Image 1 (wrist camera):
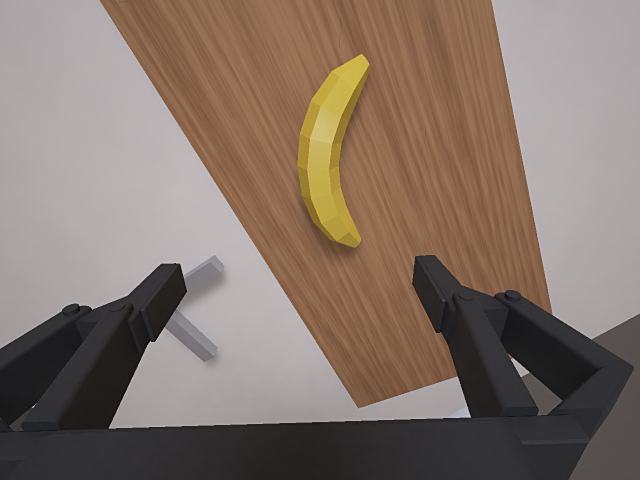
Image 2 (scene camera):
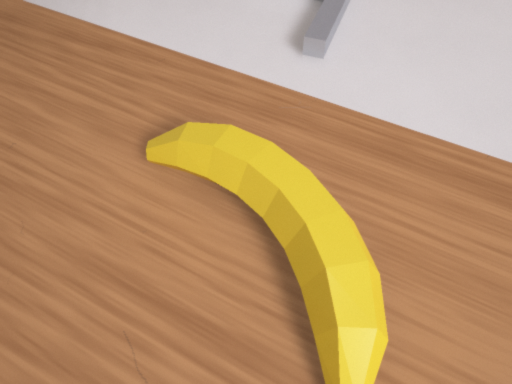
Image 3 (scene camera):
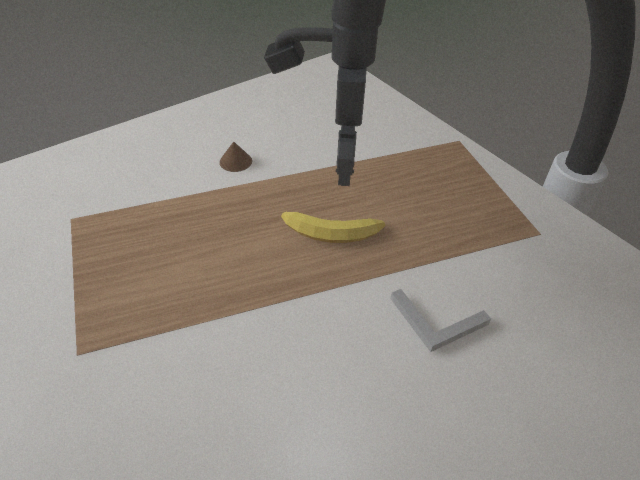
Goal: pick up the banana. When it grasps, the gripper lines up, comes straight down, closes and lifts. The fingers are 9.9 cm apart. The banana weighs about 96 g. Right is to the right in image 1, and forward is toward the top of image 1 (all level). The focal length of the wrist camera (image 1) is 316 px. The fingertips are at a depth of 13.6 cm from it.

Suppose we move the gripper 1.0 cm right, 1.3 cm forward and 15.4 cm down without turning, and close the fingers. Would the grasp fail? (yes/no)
no
